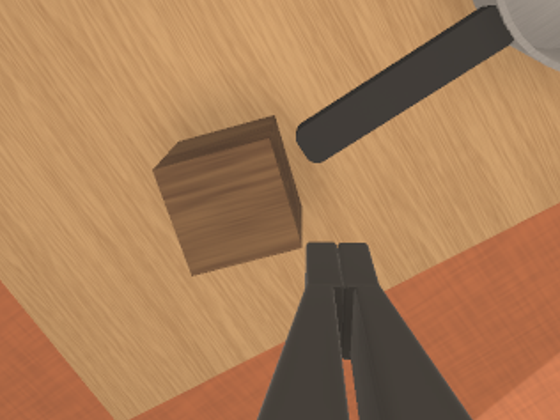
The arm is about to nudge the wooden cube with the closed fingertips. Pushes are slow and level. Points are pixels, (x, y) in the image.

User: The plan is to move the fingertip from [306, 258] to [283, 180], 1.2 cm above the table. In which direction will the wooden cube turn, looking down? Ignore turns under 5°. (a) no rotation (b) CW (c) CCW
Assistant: c
